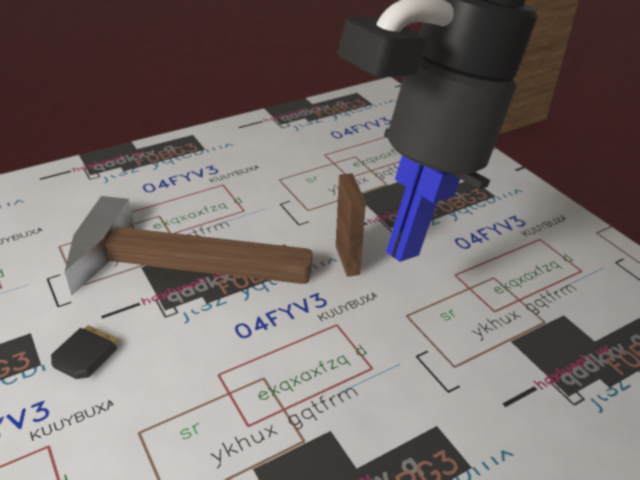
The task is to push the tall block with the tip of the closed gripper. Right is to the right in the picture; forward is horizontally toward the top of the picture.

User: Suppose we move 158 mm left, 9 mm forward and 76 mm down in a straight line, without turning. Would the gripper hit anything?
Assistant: Yes.
